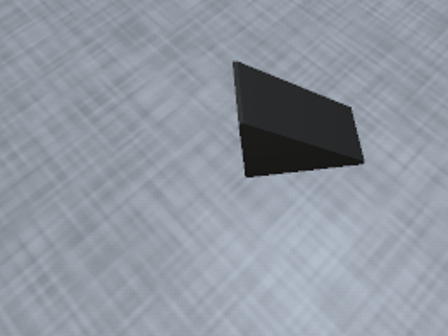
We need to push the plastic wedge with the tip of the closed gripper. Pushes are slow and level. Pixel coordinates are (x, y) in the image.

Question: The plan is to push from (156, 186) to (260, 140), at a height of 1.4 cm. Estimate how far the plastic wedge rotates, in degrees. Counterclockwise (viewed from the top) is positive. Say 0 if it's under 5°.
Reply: 0
